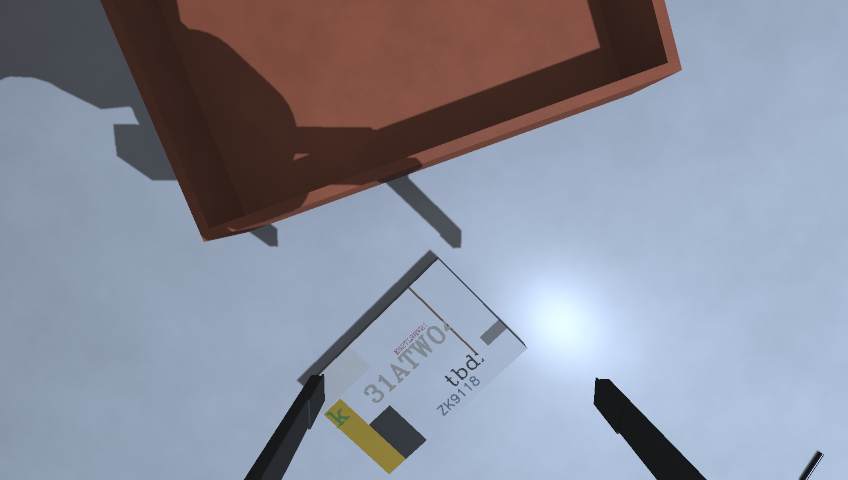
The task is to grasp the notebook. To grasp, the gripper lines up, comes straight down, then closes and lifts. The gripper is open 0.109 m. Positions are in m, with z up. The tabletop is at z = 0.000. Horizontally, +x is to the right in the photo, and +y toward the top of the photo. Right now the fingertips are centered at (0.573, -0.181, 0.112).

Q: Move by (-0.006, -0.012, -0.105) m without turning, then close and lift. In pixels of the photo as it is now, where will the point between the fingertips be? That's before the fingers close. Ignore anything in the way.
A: (436, 324)

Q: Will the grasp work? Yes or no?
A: No
